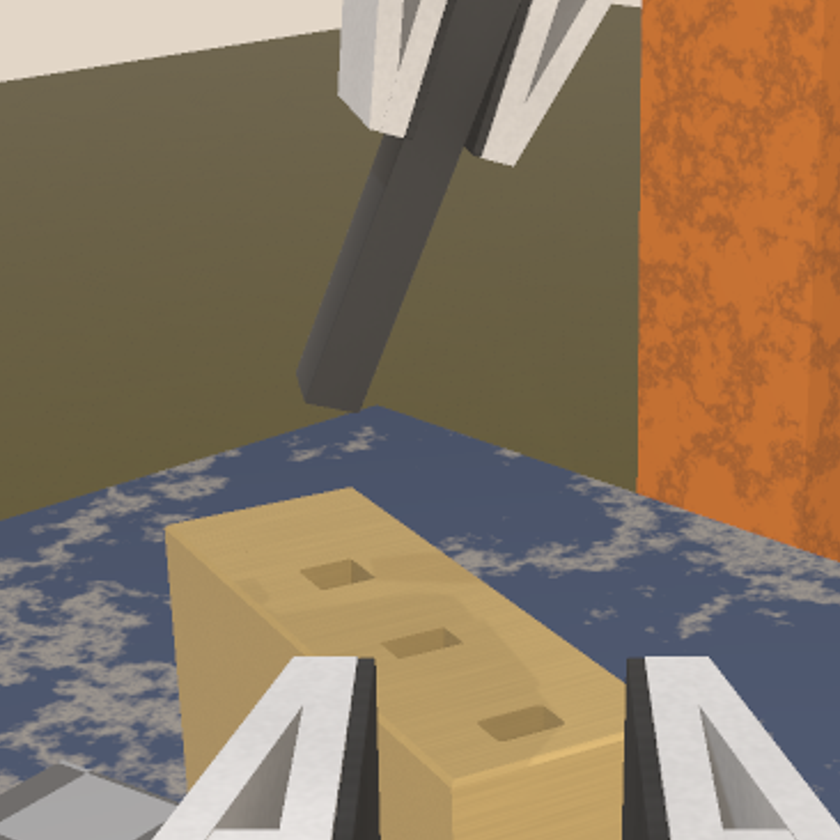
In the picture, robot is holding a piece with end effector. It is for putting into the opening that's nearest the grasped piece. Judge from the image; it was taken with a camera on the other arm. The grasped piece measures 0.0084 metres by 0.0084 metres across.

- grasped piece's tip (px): (326,393)
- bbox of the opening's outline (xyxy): [297, 558, 376, 590]
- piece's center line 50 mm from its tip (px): (447,76)
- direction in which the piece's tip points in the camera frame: [-0.36, 0.79, 0.50]
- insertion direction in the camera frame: [0.02, 0.92, 0.40]
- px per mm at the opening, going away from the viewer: 2.6
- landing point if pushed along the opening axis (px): (336,574)
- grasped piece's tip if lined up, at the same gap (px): (327,393)
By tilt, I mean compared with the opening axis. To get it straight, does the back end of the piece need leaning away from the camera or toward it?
Away from the camera
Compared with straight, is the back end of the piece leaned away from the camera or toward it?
Toward the camera
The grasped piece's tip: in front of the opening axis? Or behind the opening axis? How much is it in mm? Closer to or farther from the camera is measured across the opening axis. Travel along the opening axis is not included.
0.0 mm
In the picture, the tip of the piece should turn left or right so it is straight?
right
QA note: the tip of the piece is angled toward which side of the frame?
Left
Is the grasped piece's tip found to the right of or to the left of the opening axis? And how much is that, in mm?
0.0 mm
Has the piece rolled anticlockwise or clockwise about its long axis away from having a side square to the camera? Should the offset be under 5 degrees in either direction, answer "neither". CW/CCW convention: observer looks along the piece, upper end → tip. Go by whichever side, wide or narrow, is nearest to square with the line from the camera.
anticlockwise
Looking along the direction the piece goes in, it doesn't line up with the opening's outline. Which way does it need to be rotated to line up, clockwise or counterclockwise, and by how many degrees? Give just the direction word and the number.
counterclockwise 12
